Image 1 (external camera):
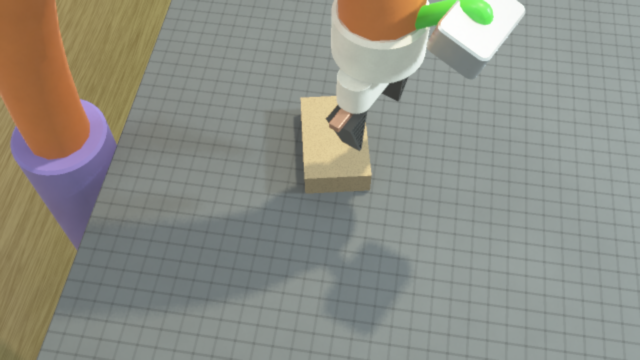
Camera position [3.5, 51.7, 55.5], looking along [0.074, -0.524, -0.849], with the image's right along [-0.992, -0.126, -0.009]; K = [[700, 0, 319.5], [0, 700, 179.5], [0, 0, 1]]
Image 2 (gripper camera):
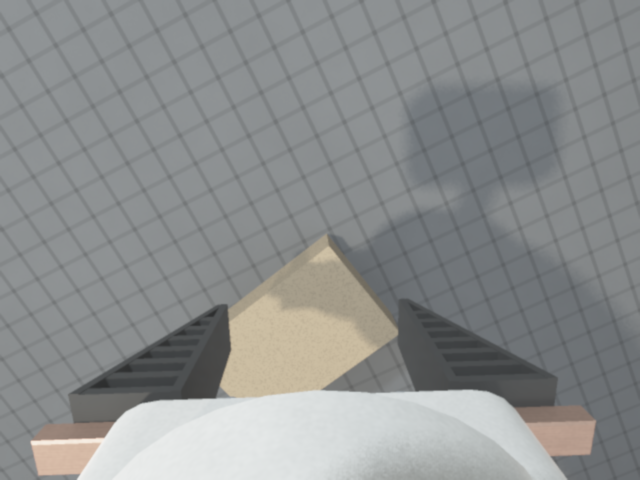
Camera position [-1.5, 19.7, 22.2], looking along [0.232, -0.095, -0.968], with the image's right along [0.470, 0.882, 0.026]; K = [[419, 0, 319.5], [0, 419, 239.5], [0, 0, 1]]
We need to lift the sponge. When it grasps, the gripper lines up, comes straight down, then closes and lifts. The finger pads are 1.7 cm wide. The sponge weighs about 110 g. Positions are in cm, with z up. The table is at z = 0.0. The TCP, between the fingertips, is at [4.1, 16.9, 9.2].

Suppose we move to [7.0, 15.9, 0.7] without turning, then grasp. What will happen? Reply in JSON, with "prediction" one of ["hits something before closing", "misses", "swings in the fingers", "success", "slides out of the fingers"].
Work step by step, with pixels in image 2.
Open fingertips: [270, 308] and [373, 304]
Their height above the table: 0.7 cm
Way in: a finger hits the sponge at [384, 334].
Answer: {"prediction": "hits something before closing"}

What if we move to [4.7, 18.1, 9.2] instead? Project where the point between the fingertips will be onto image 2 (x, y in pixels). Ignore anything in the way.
[353, 323]

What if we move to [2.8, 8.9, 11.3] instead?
[62, 437]

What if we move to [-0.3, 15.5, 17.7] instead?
[51, 389]

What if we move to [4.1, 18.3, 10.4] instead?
[354, 322]
